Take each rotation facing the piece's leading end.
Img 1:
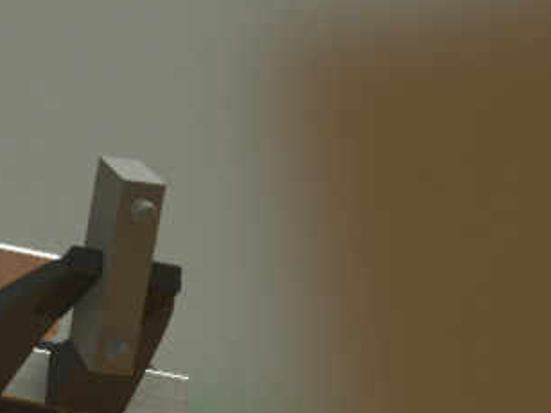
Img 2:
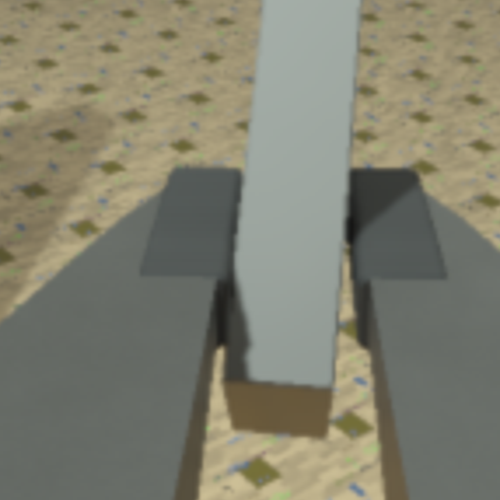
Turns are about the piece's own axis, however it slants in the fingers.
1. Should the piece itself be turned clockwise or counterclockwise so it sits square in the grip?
Clockwise

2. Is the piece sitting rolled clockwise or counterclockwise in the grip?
Counterclockwise

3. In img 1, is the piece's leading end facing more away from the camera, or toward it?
Toward
